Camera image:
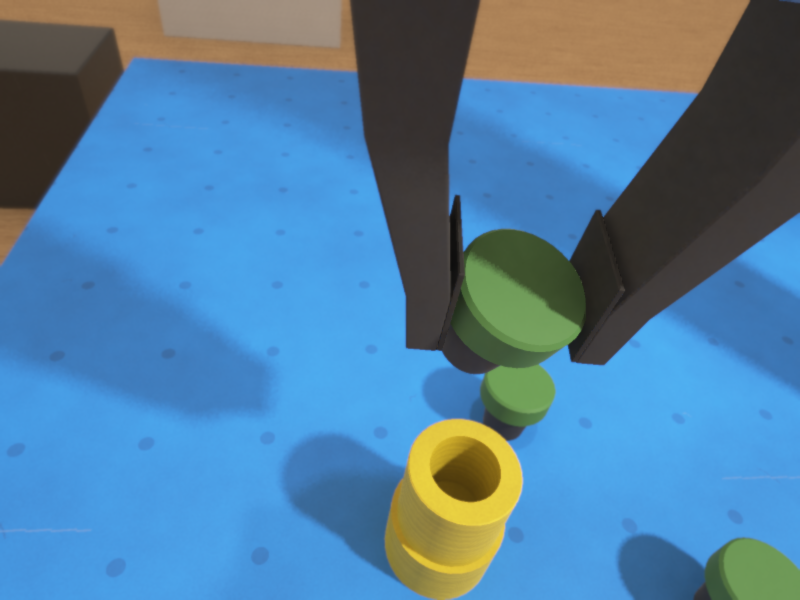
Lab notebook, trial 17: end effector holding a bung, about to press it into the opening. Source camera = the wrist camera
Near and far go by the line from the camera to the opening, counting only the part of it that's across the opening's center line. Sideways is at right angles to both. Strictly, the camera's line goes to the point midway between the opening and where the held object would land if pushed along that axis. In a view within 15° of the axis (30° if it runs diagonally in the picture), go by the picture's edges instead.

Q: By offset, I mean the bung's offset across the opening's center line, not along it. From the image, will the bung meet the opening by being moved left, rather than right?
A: No
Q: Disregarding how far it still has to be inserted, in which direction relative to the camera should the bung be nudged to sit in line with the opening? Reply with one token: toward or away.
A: toward
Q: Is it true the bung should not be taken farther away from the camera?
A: Yes
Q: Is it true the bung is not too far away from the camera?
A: No
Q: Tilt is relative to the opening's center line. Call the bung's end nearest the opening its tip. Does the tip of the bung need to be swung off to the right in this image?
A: Yes.
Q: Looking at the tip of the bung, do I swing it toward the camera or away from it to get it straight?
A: Toward
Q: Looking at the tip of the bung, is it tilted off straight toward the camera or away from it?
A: Away
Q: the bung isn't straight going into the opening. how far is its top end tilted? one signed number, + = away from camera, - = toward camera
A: -13°
